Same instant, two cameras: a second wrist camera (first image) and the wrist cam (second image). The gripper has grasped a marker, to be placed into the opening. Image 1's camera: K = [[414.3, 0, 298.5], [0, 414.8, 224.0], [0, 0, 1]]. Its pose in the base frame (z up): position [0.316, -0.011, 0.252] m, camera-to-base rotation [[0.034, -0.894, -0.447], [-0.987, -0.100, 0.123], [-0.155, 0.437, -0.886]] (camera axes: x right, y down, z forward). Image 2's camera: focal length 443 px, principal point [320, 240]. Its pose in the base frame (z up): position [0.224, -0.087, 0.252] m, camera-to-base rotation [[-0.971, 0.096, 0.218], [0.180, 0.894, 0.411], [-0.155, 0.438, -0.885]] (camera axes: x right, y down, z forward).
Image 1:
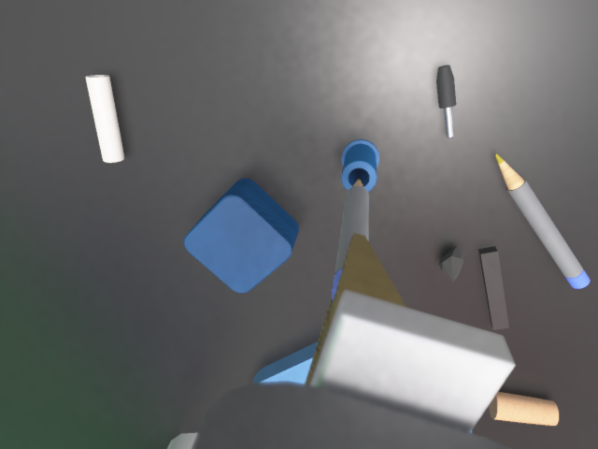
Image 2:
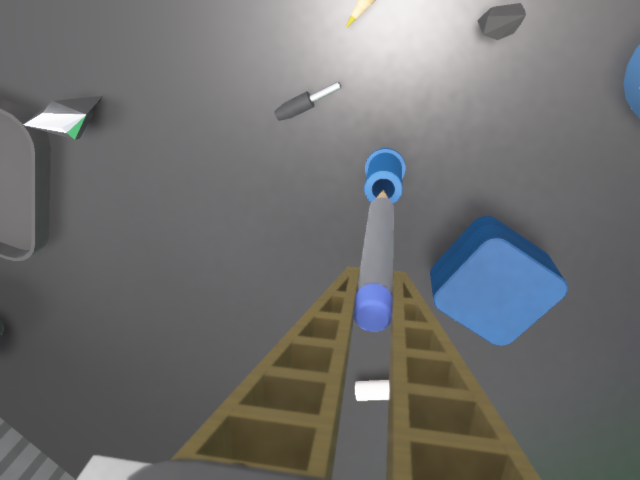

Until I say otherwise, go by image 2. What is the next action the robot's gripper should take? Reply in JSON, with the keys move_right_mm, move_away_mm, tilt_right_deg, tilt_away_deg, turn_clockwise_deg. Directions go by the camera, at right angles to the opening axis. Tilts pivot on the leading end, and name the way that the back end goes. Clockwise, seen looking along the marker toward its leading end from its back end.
{"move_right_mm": 0.0, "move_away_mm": 0.0, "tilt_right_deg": 0, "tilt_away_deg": 0, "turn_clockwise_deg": 0}
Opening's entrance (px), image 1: [358, 178]
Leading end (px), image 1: [358, 180]
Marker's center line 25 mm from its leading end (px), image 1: [357, 198]
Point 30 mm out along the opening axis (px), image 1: [357, 199]
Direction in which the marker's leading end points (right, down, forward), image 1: [0.15, -0.44, 0.89]
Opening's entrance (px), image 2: [383, 189]
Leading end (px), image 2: [383, 191]
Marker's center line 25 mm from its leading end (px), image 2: [381, 210]
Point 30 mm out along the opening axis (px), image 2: [381, 212]
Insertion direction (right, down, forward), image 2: [0.16, -0.44, 0.89]
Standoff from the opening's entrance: 3.1 mm
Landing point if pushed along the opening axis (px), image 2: [383, 189]
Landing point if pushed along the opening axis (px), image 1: [358, 178]
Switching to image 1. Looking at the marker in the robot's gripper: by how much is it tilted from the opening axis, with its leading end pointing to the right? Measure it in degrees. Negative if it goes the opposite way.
0
